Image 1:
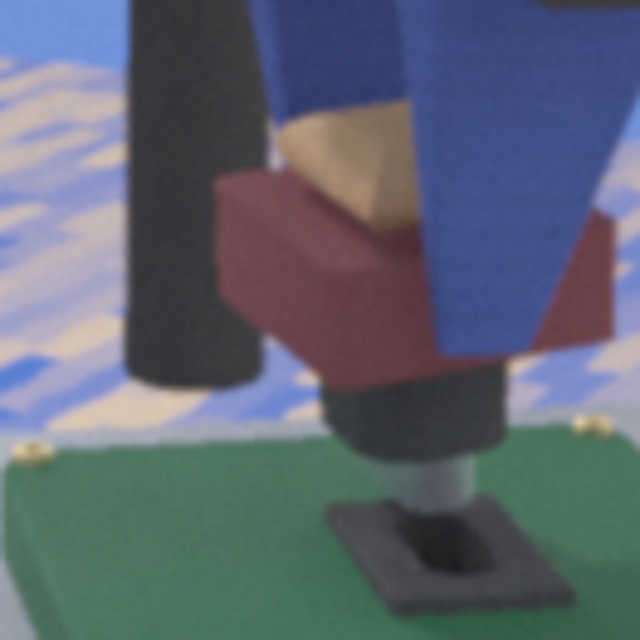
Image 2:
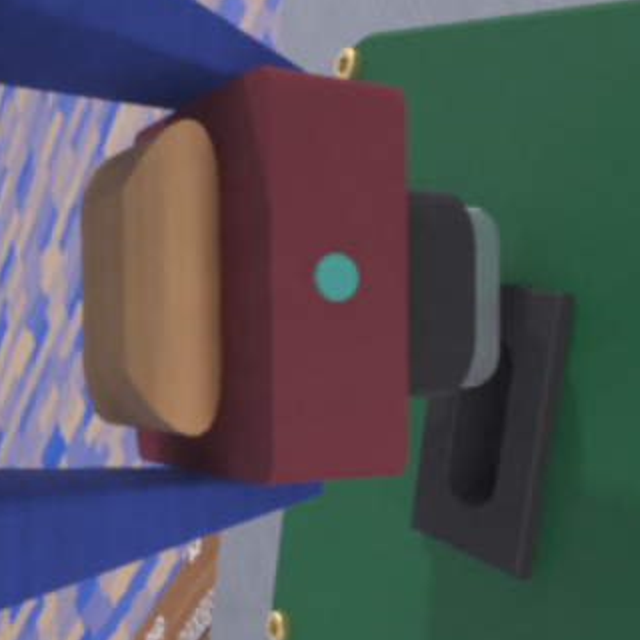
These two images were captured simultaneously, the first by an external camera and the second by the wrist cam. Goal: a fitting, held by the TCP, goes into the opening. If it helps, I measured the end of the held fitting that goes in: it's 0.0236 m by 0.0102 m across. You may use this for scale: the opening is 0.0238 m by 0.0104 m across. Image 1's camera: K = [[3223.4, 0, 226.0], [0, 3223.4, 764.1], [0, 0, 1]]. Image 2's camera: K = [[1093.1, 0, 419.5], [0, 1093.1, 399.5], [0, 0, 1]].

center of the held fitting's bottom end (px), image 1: (413, 480)
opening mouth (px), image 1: (445, 543)
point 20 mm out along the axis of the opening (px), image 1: (452, 399)
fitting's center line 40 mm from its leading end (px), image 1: (412, 200)
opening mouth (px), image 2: (477, 420)
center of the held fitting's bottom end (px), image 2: (477, 298)
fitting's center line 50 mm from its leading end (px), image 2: (104, 284)
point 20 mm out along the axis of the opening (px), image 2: (357, 418)
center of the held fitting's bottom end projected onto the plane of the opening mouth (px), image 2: (494, 299)
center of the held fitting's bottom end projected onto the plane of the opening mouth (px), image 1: (412, 502)

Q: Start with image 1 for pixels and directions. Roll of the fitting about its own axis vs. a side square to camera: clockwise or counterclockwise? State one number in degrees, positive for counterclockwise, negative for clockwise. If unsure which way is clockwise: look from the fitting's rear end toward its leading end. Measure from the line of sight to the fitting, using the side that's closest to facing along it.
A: 24.4

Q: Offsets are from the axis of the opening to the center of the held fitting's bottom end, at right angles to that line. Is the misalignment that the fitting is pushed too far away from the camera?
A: Yes

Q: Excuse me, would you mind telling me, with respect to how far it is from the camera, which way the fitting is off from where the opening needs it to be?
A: Too far from the camera

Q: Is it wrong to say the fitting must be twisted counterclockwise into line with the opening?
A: Yes

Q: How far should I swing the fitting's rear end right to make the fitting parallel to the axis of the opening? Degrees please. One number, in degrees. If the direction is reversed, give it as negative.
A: 2.5

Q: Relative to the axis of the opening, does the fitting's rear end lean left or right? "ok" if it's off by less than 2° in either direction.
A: left

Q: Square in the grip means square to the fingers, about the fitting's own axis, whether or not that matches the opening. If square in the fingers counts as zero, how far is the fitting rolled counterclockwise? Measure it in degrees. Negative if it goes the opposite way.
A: 0.0

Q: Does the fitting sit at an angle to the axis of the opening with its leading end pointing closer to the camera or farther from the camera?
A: farther

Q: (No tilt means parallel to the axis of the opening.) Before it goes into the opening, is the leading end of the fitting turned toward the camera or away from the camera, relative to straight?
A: away
